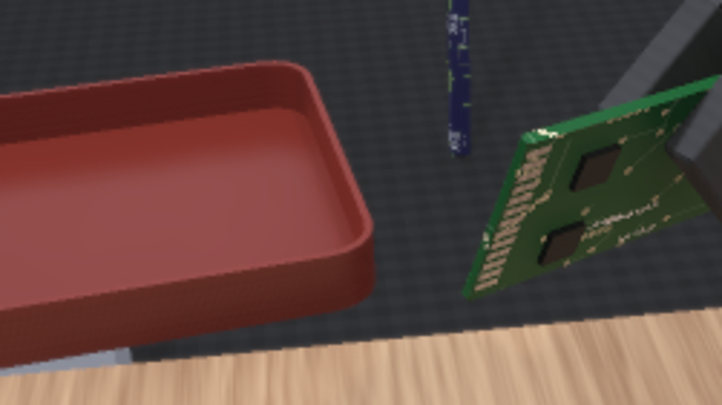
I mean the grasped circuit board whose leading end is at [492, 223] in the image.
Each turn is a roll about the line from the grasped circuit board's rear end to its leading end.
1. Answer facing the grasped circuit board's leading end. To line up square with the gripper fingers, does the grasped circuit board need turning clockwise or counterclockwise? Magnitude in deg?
Counterclockwise, 19°
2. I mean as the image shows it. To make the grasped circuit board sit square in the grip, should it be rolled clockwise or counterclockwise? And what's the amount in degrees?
Counterclockwise, 19°
